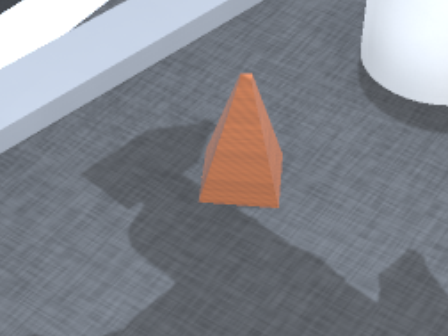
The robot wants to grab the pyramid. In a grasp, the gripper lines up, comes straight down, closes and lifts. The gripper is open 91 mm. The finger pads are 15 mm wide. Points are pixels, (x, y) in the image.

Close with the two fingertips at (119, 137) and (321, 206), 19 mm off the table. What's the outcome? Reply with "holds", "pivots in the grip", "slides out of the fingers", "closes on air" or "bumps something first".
slides out of the fingers
